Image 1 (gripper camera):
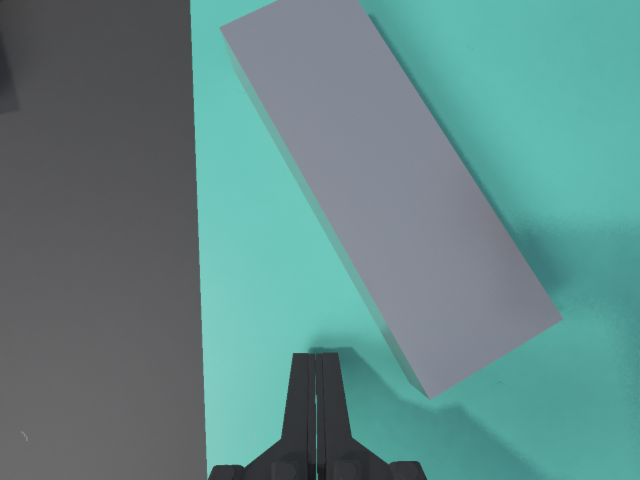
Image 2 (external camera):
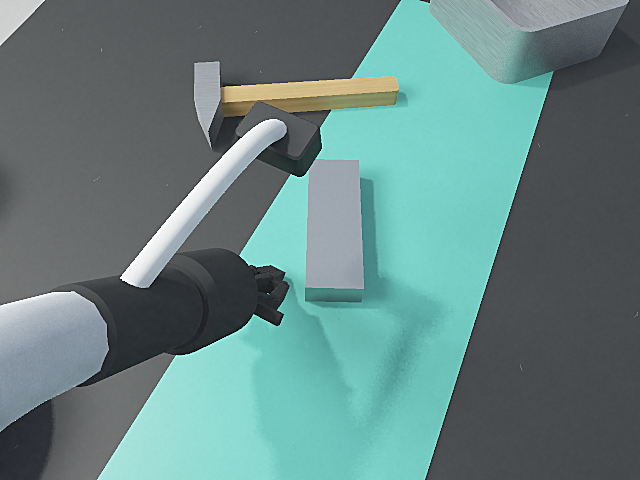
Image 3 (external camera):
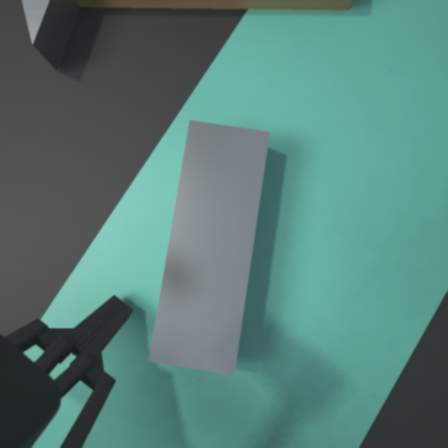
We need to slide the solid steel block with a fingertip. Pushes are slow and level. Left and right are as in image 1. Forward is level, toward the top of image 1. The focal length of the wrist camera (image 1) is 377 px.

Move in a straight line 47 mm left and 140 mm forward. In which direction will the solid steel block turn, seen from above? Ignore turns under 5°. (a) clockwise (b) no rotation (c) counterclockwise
b
